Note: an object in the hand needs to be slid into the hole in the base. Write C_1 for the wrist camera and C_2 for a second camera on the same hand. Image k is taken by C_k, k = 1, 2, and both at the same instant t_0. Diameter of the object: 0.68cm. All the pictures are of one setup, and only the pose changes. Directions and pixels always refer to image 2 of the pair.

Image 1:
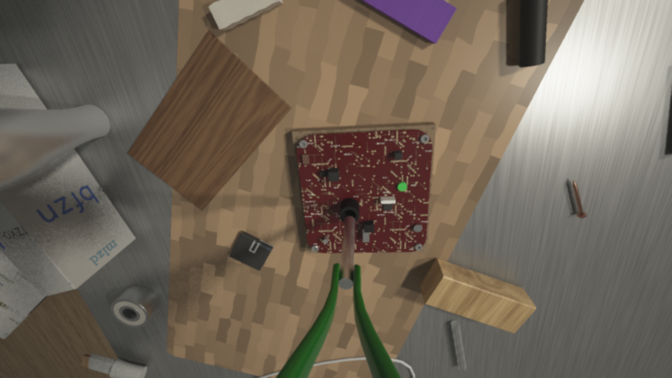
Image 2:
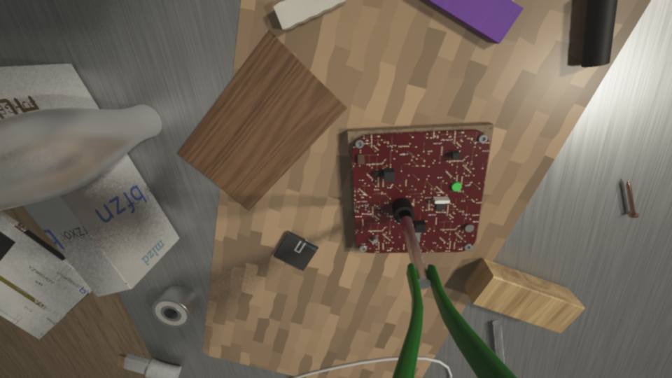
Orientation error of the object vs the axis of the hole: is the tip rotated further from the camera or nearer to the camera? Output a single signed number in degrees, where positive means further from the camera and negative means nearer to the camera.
0
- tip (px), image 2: (406, 220)
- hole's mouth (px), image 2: (404, 215)

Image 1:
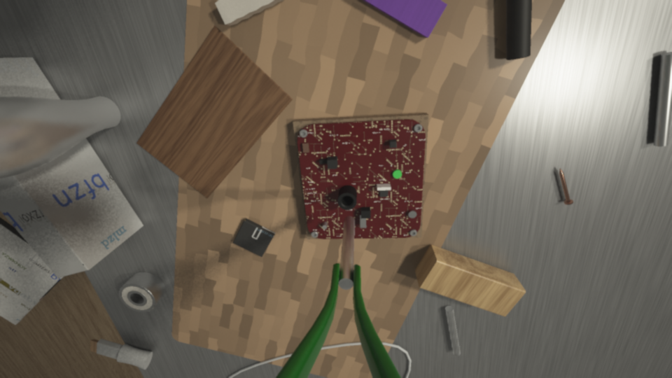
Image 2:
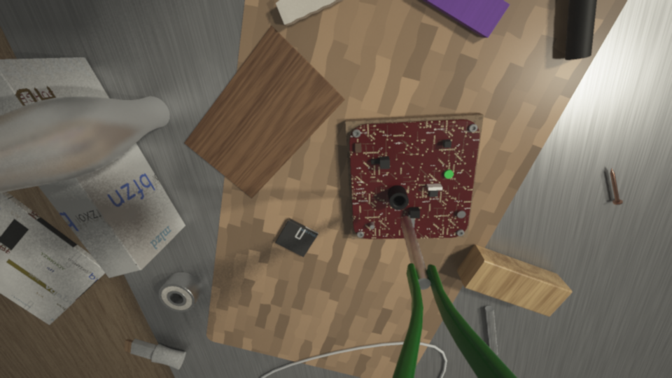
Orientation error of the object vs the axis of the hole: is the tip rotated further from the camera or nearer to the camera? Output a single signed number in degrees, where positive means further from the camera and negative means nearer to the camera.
0
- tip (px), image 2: (405, 220)
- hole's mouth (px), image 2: (399, 201)

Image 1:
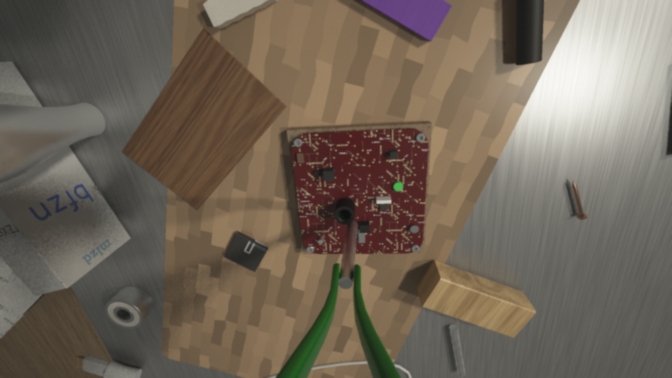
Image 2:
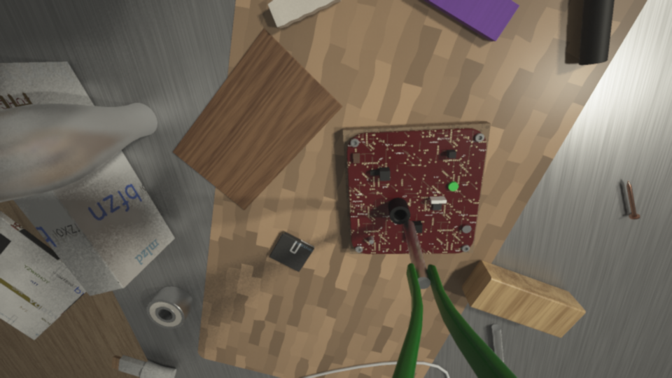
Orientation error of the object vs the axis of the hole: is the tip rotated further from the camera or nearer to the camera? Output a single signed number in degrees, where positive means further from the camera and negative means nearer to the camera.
+3
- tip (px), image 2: (408, 225)
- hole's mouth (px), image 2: (400, 215)
